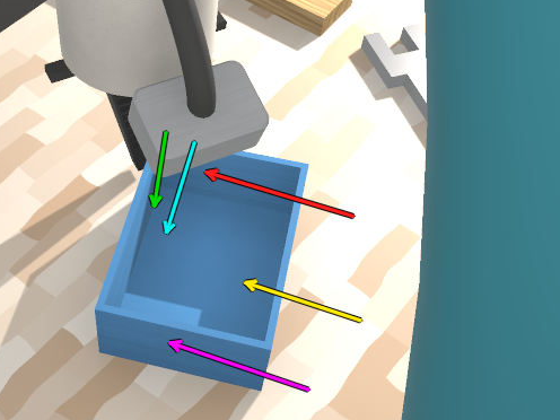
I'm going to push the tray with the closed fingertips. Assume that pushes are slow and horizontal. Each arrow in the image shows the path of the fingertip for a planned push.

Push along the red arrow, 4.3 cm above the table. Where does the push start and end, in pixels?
From (352, 216) to (206, 172)

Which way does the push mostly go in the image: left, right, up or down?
left

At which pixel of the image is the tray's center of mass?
(205, 262)

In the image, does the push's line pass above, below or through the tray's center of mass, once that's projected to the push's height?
Above it

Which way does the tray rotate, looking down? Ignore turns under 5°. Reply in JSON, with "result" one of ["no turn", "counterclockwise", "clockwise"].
{"result": "counterclockwise"}
